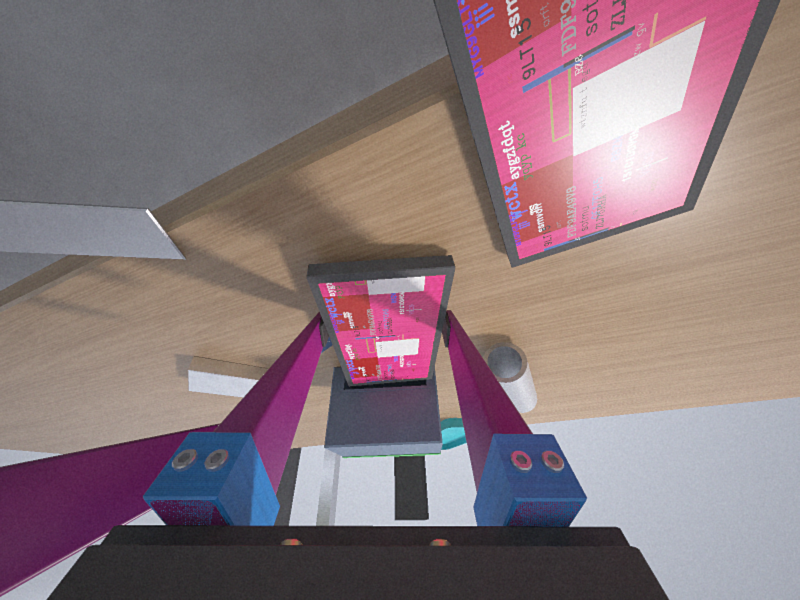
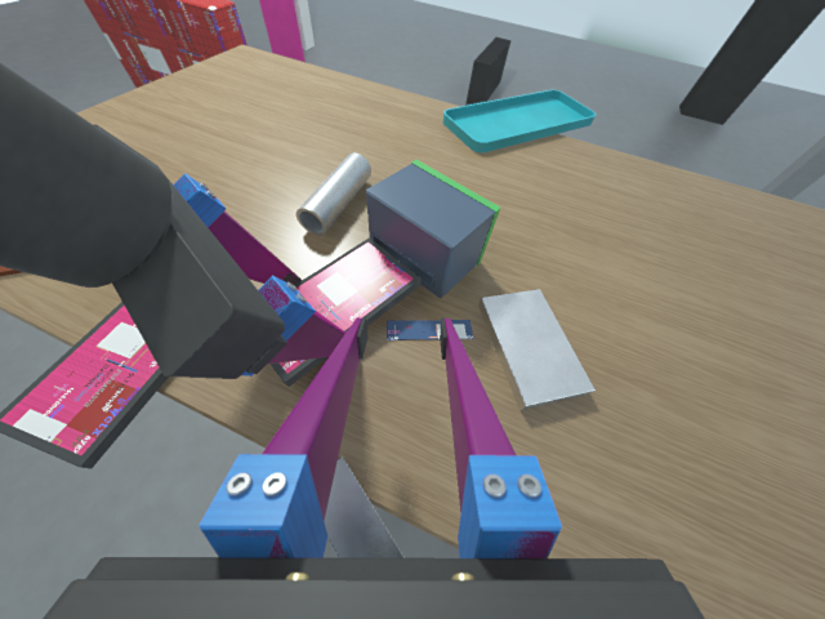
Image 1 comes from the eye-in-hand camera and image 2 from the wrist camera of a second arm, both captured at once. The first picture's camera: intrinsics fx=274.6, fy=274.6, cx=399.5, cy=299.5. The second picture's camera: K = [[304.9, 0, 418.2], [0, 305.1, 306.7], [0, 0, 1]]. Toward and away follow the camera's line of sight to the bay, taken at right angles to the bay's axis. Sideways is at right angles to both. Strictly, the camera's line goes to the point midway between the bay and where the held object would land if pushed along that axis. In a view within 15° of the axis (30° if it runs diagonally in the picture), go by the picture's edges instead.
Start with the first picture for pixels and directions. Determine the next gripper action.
Swing the held phone's tail end 6 degrees left, pivoting on its tip. Roll it 4 degrees clockwise, as seen from its tail end. Shift the held phone 5.3 mm left. Then guide it straight in.
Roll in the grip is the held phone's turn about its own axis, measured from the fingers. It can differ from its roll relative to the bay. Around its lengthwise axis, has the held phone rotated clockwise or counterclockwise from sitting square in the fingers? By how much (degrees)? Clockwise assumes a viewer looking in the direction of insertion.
counterclockwise, 5 degrees
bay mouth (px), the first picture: [384, 381]
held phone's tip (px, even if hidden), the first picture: [390, 377]
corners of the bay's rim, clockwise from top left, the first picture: [344, 378], [425, 374], [426, 385], [343, 389]
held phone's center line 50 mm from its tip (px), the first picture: [388, 347]
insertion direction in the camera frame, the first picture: [0.09, 0.58, 0.81]
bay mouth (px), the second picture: [401, 259]
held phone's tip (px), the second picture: [394, 260]
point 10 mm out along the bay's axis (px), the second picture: [393, 265]
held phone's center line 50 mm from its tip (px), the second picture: [347, 292]
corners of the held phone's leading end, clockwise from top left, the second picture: [370, 237], [421, 278], [421, 284], [371, 243]
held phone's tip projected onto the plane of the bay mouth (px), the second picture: [397, 258]
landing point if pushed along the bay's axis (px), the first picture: [390, 379]
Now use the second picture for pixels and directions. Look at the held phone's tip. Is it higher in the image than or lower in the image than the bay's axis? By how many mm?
higher, 3.2 mm
